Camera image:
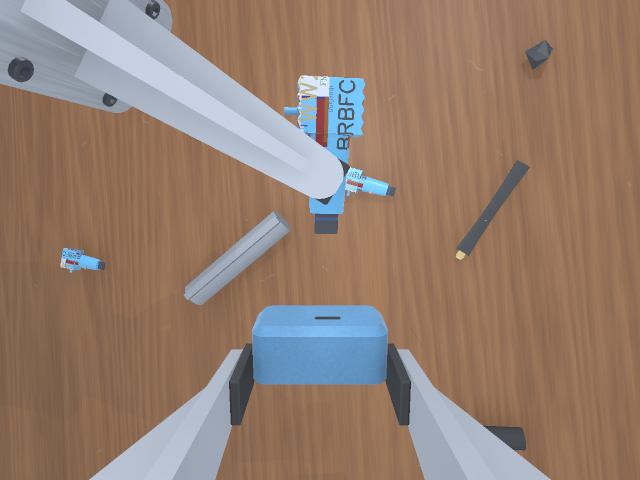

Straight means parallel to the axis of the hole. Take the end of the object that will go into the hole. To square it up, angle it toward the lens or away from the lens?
Away from the lens
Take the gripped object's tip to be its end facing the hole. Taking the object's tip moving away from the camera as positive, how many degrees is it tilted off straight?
-2°
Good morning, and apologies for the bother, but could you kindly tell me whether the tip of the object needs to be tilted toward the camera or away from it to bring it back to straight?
Away
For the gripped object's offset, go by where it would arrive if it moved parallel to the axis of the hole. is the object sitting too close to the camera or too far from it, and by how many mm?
too close to the camera, 1.3 mm
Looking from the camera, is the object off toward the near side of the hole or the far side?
Near side
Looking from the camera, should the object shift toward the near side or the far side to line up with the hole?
Far side
